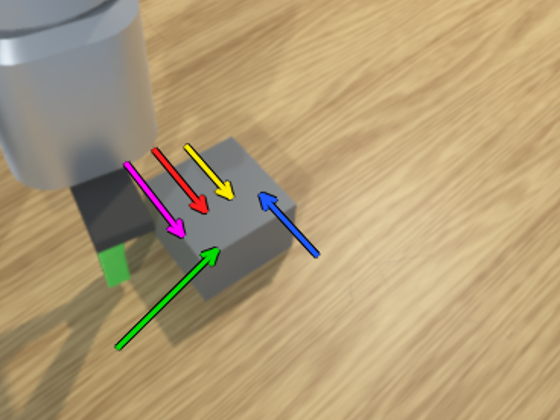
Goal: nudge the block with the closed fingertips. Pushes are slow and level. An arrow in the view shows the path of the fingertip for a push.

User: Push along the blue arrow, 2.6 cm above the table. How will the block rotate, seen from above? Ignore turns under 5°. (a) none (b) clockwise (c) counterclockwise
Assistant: c
